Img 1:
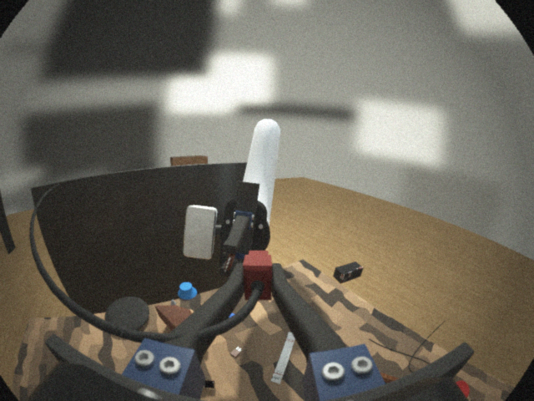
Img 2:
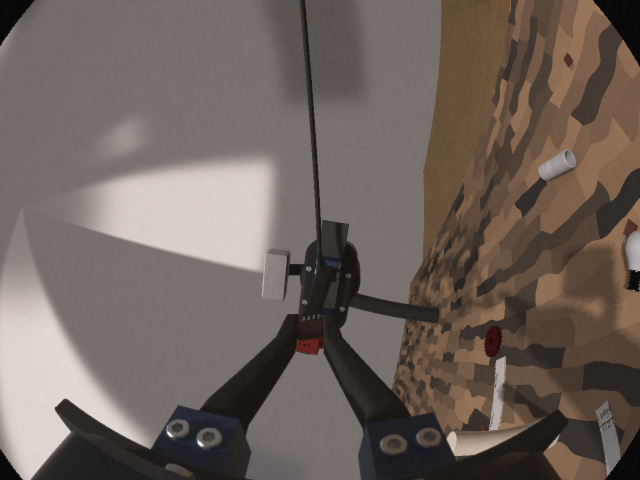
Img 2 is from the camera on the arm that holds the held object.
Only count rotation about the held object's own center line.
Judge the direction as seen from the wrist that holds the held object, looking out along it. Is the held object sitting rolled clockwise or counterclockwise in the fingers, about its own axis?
Counterclockwise
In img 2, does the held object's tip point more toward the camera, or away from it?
Away
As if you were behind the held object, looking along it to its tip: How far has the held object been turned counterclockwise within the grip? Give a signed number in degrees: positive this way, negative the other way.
12
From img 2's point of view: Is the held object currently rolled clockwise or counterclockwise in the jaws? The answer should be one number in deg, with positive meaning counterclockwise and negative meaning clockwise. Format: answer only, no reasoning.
12
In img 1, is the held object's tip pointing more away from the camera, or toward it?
Toward
